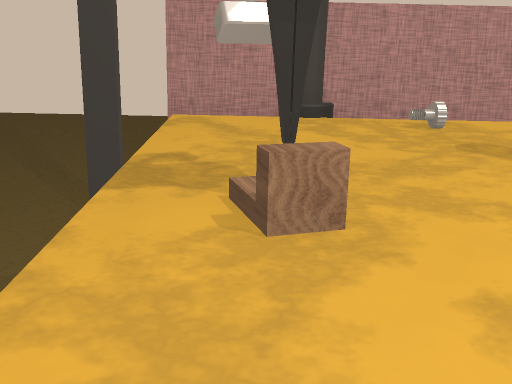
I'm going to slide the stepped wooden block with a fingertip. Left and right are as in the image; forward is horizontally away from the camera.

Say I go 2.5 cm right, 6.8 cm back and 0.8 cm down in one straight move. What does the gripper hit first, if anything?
The stepped wooden block
